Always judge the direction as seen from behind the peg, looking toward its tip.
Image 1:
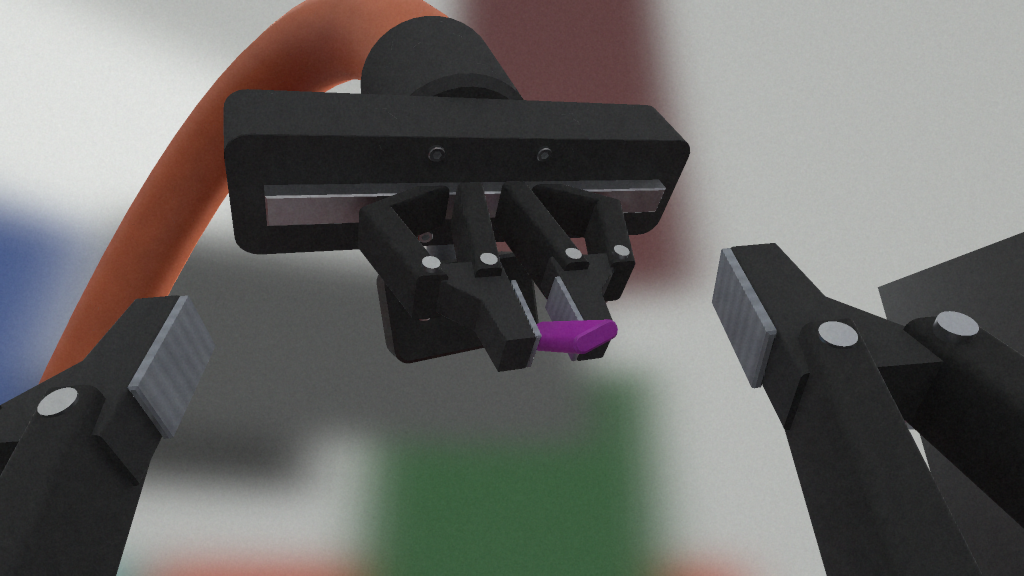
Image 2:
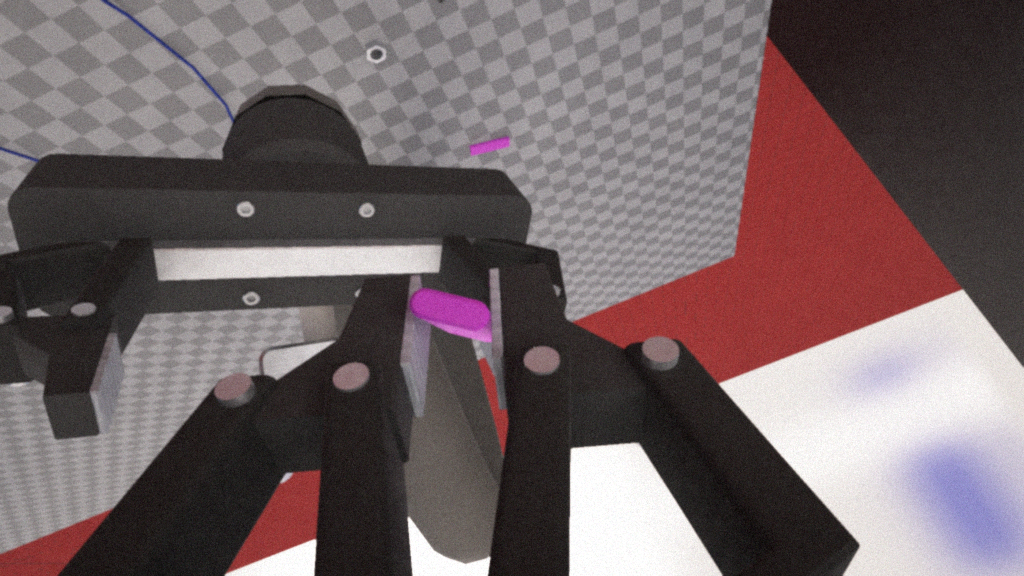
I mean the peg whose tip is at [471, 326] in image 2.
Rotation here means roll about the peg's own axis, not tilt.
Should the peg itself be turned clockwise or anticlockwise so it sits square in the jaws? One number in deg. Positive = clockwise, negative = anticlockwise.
-18.8
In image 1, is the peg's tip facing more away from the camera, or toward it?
toward
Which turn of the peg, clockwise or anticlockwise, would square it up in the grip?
anticlockwise
